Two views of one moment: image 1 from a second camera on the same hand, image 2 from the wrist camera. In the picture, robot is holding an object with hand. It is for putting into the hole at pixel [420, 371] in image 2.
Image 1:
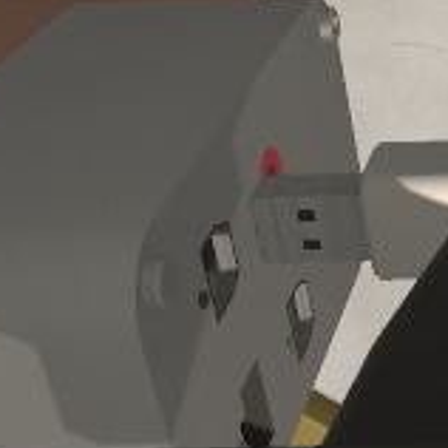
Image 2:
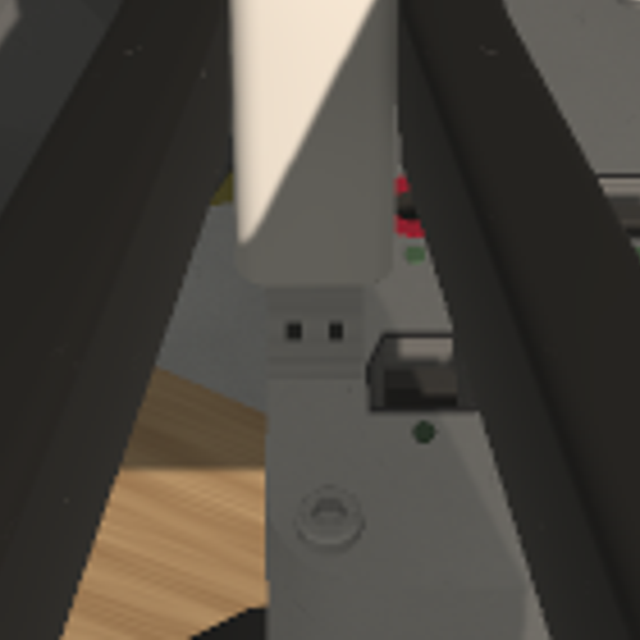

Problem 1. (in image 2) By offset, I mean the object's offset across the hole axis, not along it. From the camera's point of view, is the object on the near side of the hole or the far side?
The near side.

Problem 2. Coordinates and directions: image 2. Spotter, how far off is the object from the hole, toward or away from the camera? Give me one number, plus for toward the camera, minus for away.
+5.1 mm

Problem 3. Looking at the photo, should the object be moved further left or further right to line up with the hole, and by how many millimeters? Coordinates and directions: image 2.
Further right, 9.3 mm
